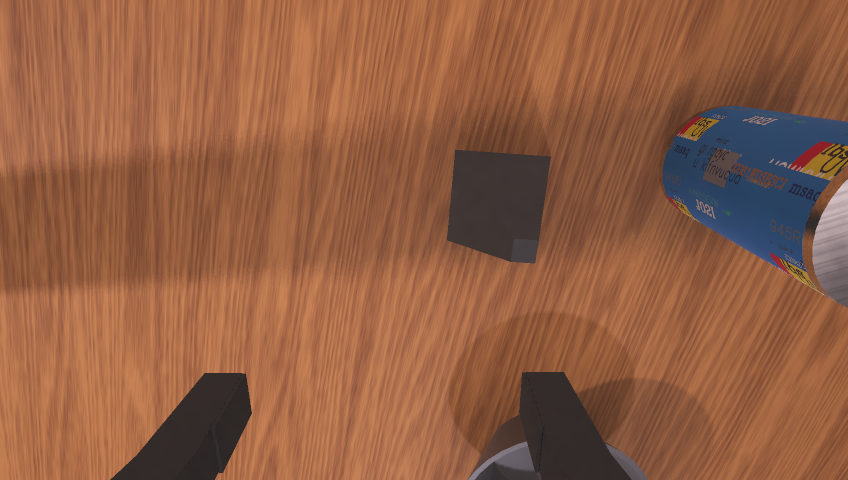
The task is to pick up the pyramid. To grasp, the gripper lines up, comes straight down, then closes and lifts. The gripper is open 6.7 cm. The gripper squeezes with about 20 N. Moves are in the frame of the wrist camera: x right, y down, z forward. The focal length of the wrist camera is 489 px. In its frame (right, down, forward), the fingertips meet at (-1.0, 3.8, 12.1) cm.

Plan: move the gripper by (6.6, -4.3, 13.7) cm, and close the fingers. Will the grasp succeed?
Yes

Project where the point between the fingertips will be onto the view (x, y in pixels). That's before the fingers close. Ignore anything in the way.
(531, 229)
